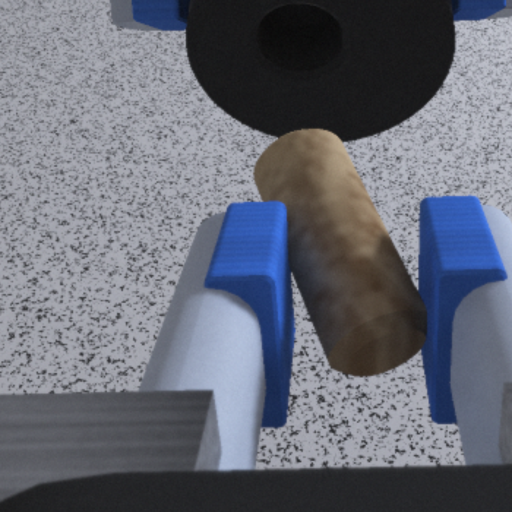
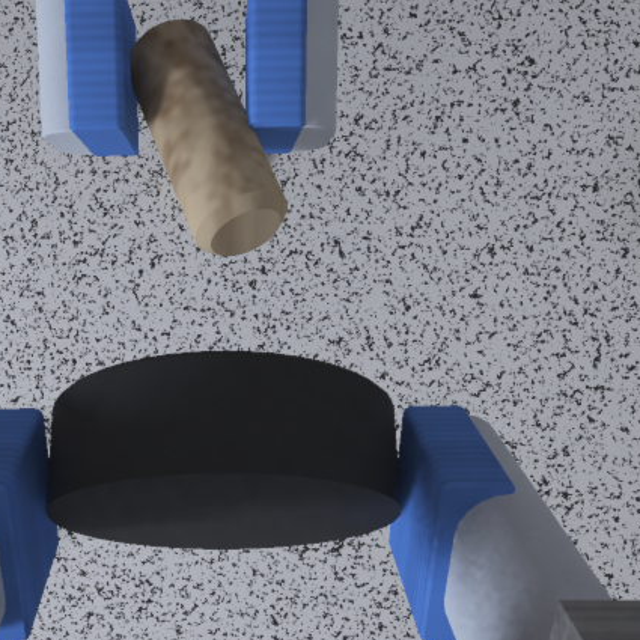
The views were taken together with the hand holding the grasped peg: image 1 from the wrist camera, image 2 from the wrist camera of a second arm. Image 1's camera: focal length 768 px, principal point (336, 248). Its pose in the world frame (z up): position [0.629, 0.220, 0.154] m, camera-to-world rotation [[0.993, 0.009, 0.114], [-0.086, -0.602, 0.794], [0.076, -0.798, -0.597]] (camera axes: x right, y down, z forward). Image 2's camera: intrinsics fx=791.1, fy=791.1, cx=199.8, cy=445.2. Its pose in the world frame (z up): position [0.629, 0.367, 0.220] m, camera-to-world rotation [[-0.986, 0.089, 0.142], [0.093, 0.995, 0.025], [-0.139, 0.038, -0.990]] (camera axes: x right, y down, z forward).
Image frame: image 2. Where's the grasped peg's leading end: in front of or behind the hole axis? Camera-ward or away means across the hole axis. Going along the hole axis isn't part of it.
In front

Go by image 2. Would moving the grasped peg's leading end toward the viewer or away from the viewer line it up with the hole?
Away
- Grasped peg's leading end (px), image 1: (295, 156)
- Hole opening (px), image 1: (299, 43)
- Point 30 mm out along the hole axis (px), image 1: (297, 160)
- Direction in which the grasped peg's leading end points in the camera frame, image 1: [-0.35, -0.77, 0.53]
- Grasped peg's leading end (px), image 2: (245, 233)
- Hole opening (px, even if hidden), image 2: (247, 410)
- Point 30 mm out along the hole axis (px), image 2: (245, 242)
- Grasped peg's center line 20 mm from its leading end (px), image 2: (205, 139)
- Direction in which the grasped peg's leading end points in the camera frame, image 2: [0.34, 0.90, -0.29]
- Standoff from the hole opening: 30.6 mm
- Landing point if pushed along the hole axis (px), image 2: (248, 406)
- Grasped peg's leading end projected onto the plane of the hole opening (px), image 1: (298, 36)

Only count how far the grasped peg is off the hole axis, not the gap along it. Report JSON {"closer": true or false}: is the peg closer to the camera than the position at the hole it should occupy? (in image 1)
{"closer": true}

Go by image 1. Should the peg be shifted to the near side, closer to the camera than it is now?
No
